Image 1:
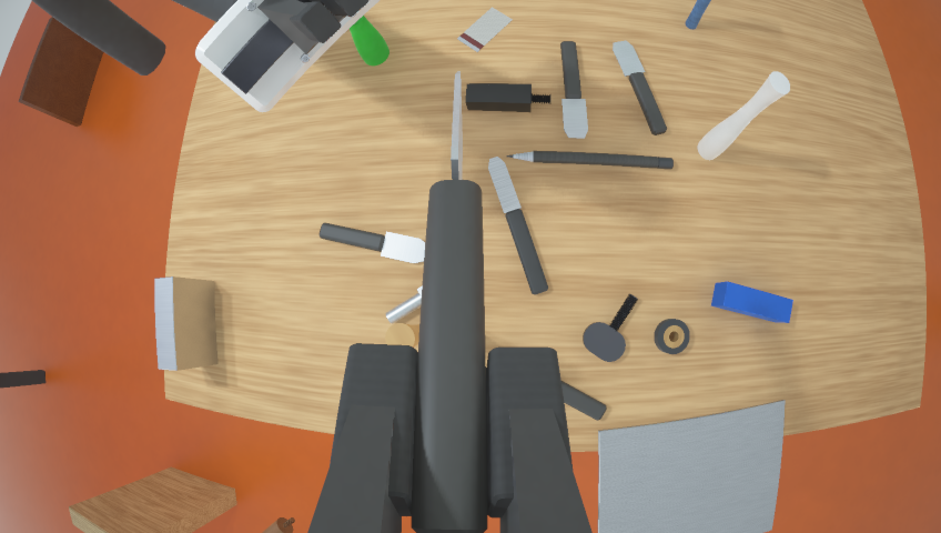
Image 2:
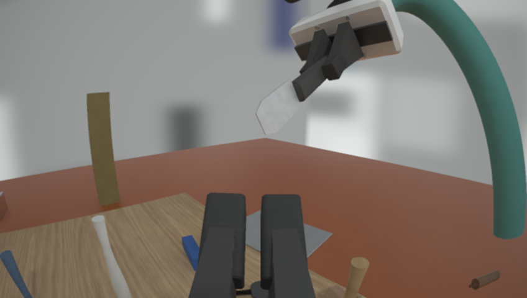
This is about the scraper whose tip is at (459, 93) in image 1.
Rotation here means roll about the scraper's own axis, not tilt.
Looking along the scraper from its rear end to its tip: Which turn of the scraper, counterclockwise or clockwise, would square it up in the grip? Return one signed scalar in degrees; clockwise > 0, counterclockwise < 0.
3
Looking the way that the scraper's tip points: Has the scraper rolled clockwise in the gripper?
No
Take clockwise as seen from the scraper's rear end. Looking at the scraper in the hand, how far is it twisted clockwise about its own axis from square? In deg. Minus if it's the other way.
-3
